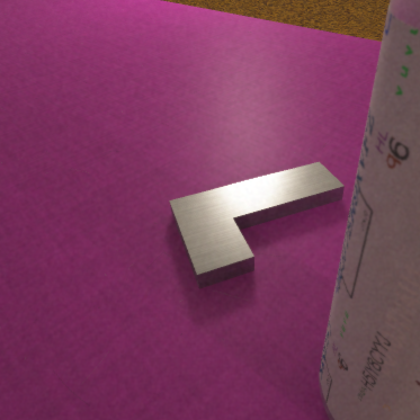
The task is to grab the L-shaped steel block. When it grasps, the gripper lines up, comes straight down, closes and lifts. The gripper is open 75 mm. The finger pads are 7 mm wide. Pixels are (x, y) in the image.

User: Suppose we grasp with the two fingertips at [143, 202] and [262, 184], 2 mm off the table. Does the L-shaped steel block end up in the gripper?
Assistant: No.
